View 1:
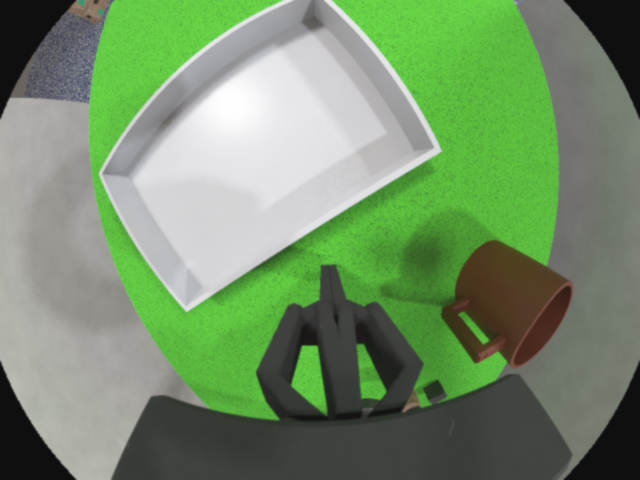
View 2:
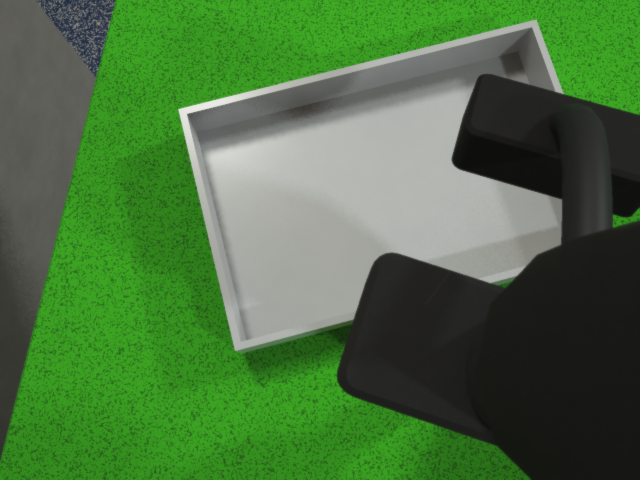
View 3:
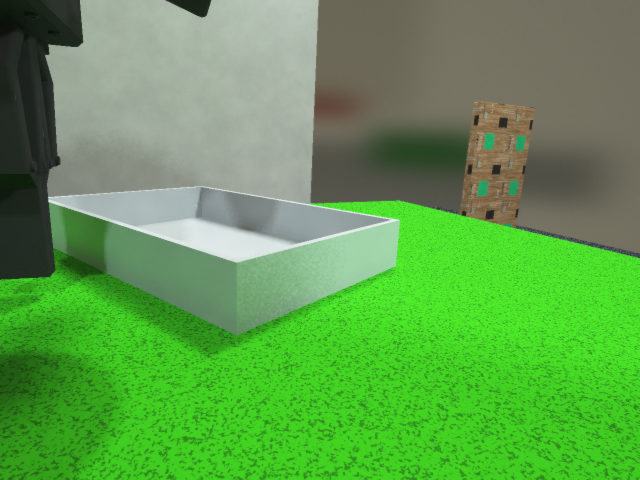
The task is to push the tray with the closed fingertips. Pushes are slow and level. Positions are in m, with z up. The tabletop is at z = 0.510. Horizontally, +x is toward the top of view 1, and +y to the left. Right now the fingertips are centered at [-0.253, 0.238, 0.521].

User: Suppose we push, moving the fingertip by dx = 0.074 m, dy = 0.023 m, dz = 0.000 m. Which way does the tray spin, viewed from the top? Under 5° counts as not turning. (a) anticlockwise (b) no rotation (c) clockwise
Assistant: a

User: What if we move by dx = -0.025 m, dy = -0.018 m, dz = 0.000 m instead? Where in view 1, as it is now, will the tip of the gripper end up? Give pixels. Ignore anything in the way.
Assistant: [349, 303]
